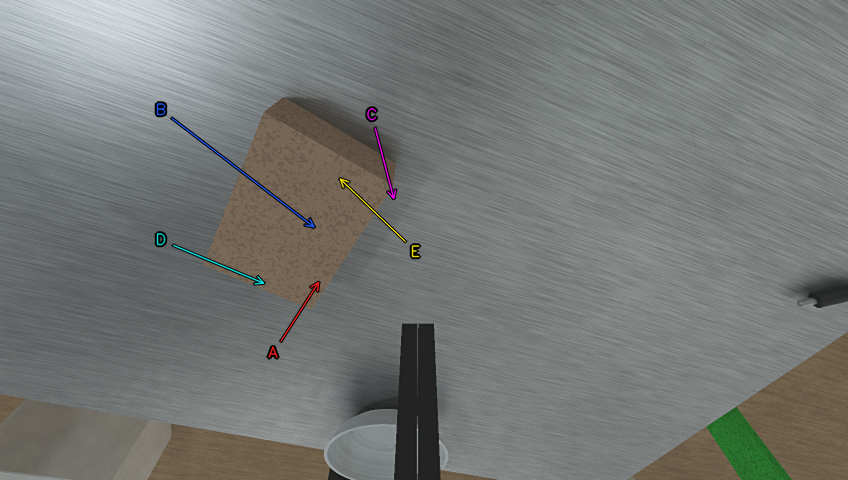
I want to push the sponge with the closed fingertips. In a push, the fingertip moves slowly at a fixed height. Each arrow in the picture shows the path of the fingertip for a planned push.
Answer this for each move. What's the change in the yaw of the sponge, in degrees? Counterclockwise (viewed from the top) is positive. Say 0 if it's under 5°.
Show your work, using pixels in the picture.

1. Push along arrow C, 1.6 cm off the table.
Center of mass: [298, 214]
Path: [375, 128] to [393, 198]
Looking along the push, its line passes 5.8 cm left of the center of mass.
Pushing on the left turns it clockwise.
Answer: -21
